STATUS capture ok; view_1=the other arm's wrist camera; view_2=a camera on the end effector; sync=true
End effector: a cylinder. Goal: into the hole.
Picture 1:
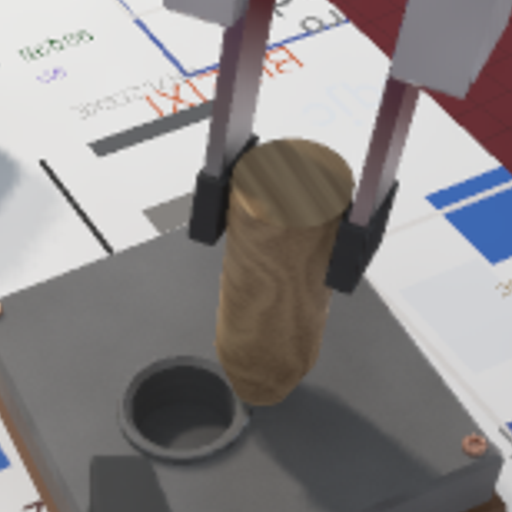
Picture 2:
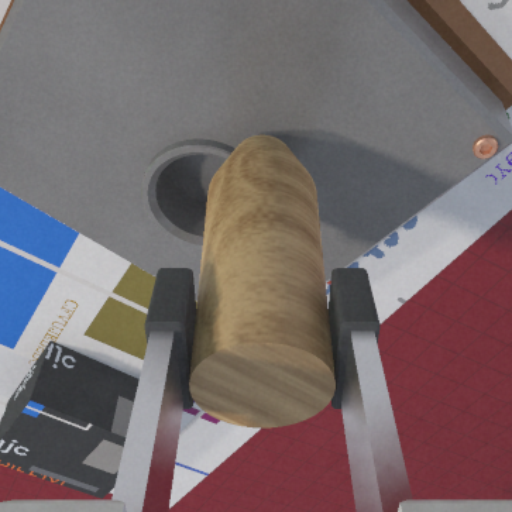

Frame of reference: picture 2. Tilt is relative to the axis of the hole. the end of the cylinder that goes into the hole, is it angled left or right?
left
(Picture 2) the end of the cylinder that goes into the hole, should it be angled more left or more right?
right
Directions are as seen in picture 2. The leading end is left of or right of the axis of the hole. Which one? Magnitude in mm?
right, 12.9 mm
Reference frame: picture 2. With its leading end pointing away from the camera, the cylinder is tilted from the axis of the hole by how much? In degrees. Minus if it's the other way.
1
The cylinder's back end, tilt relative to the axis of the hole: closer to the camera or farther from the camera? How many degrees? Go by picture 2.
closer, 1°
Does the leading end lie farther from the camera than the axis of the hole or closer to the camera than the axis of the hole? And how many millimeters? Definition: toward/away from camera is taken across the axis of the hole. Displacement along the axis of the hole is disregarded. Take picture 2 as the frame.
closer, 15.6 mm
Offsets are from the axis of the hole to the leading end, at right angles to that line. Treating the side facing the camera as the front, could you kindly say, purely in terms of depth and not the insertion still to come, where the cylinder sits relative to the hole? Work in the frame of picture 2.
In front of it
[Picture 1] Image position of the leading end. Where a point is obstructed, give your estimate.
(261, 382)
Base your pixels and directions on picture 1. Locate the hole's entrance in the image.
(183, 403)
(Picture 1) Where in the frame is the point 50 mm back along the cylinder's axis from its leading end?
(283, 243)
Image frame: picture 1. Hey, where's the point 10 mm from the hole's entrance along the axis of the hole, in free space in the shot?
(182, 378)
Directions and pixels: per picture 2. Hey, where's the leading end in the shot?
(262, 162)
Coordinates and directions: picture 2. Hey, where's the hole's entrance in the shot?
(204, 202)
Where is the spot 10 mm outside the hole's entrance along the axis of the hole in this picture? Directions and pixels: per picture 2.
(199, 226)
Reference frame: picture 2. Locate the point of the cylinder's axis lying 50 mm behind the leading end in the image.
(262, 311)
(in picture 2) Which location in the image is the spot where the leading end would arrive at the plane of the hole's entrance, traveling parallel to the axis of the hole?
(262, 160)
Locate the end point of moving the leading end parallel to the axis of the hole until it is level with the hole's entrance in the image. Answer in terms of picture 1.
(261, 383)
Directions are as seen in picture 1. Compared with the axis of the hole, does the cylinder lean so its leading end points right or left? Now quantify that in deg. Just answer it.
left, 3°
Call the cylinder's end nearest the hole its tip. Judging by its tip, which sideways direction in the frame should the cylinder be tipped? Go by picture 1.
Right
